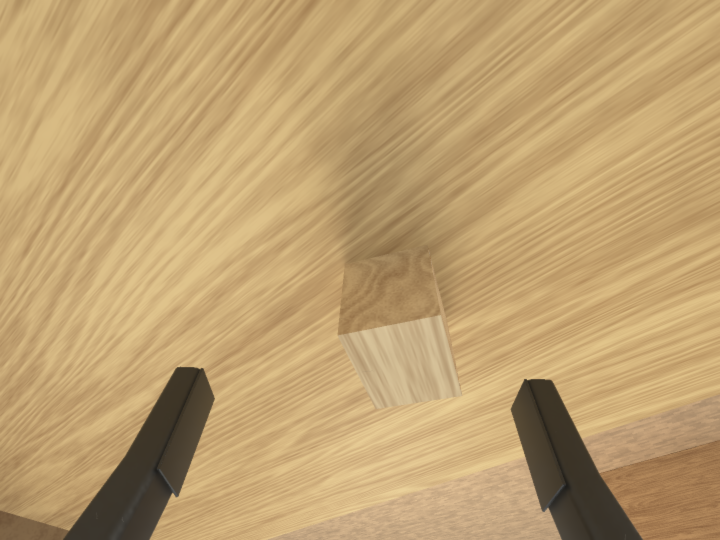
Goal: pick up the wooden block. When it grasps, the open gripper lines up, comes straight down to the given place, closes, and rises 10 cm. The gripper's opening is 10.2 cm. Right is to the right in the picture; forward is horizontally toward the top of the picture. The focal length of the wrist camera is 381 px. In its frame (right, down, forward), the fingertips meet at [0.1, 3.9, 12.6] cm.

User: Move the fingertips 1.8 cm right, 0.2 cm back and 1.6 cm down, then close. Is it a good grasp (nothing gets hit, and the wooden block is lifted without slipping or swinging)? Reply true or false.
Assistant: true

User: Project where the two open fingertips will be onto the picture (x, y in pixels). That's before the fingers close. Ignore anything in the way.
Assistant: [273, 352] and [551, 362]

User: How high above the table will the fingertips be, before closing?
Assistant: 3.1 cm

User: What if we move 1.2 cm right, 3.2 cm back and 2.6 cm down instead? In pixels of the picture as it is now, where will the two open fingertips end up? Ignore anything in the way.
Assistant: [274, 377] and [508, 385]
